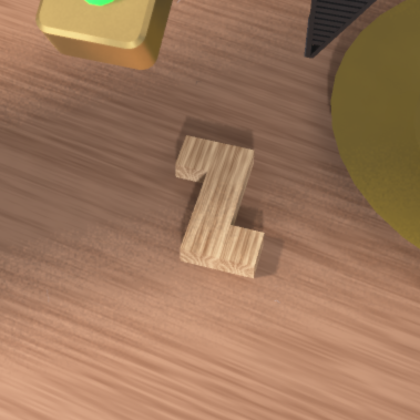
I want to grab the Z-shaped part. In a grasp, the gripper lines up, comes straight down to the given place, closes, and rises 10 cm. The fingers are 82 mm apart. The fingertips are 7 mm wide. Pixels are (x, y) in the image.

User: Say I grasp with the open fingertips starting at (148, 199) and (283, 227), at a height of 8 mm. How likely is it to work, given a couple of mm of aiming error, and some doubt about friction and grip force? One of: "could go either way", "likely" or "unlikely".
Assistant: likely
